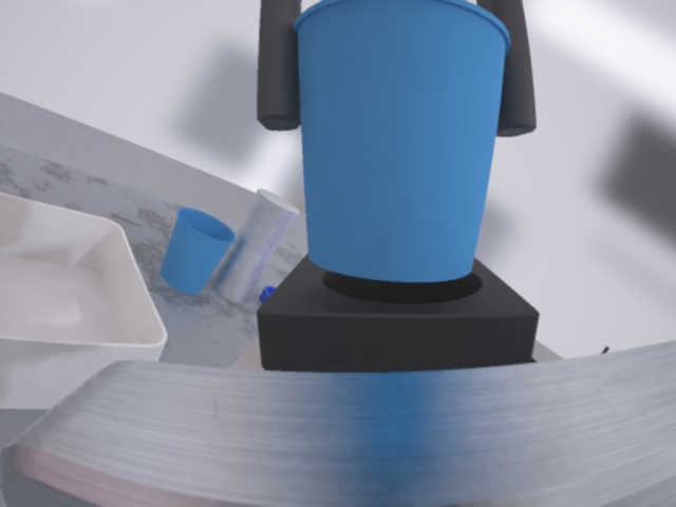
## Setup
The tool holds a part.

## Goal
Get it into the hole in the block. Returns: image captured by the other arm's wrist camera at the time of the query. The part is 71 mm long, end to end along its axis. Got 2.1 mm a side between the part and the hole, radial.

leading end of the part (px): [390, 259]
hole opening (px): [402, 277]
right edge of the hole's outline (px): [480, 278]
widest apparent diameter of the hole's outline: 161 px
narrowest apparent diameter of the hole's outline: 44 px
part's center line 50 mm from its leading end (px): [399, 101]
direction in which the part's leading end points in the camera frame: [-0.05, 0.98, 0.20]
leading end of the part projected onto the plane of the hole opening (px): [389, 284]
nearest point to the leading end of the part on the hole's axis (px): [403, 253]
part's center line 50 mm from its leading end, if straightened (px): [390, 100]
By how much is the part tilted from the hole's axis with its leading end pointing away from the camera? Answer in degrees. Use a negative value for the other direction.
-1
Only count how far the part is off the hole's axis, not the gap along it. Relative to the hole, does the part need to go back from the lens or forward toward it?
Back from the lens, 9.5 mm.
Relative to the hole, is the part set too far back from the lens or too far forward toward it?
Too far forward toward the lens, 9.5 mm.
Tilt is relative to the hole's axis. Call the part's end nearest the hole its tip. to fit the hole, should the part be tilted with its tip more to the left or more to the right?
right
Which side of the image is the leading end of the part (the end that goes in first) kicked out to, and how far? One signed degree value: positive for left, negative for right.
3°
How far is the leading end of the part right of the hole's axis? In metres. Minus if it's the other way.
-0.0042
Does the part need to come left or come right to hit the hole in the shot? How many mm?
Right, 4.2 mm
